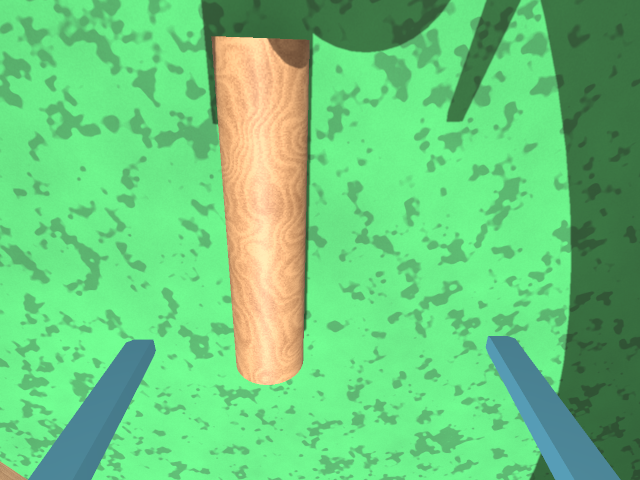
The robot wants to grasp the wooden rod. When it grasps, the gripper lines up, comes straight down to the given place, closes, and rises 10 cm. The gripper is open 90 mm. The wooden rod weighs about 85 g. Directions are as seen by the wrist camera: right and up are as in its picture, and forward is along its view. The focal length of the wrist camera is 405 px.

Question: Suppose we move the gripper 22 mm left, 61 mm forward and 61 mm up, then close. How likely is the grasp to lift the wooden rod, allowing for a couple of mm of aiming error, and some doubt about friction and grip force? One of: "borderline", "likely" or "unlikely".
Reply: likely

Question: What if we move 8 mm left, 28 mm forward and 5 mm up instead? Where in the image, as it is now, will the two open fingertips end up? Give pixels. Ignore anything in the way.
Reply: (165, 309) and (429, 306)

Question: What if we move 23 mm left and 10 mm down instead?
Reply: (69, 381) and (401, 378)

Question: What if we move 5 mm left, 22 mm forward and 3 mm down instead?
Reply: (166, 335) and (442, 332)

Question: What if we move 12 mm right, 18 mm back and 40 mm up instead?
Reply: (172, 188) and (571, 184)

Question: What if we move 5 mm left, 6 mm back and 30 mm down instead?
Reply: (126, 469) and (478, 466)

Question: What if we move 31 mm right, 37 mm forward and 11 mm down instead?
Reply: (282, 349) and (531, 347)

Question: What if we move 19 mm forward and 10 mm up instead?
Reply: (178, 297) and (462, 294)

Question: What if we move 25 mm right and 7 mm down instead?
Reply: (247, 369) and (579, 365)
